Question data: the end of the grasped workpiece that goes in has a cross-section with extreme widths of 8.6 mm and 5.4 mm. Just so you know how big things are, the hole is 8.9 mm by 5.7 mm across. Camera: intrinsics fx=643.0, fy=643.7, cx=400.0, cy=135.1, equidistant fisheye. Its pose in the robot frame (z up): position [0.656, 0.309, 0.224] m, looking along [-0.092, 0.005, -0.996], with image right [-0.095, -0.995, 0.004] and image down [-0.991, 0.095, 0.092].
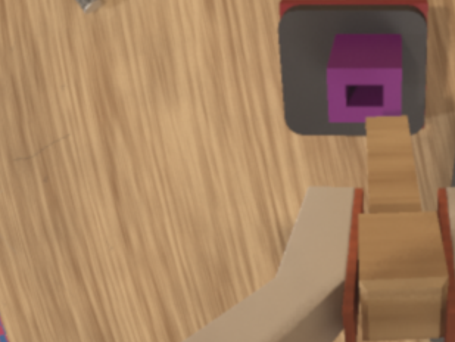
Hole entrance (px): [364, 96]
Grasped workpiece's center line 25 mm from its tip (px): [392, 193]
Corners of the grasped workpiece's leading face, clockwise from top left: [365, 117], [407, 115], [406, 138], [366, 139]
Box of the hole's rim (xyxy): [345, 84, 383, 107]
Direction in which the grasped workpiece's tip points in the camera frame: [-0.06, -0.48, 0.88]
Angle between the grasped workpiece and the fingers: 3.6 deg

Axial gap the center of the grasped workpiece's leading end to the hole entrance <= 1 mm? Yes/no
No
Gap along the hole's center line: 16.2 mm
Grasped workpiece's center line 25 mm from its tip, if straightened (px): [384, 195]
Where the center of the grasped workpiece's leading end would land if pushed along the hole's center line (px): [387, 94]

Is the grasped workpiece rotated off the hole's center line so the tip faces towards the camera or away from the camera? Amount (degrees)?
0.9 deg away

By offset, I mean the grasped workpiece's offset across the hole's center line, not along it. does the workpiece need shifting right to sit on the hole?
no

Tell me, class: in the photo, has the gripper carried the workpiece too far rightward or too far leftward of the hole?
It has carried it too far rightward.

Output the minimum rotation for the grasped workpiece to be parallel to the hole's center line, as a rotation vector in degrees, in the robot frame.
[-3, 0, -1]

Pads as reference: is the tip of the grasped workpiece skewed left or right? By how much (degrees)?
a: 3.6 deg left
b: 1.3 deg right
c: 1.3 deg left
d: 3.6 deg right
a

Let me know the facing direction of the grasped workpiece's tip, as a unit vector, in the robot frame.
[0.40, 0.02, -0.92]

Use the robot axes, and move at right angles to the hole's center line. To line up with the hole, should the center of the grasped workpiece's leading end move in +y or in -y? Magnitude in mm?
5.5 mm +y

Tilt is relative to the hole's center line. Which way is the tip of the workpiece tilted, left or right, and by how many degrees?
Left, 3.5 degrees

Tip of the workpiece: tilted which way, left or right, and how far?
3.5° to the left

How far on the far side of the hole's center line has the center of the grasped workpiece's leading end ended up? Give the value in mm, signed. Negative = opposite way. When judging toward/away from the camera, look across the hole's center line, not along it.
-0.8

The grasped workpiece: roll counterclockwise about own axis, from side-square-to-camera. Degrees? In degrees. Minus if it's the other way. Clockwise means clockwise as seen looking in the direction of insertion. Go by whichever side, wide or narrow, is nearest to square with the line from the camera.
-4.1
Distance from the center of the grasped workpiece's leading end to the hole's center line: 5.5 mm
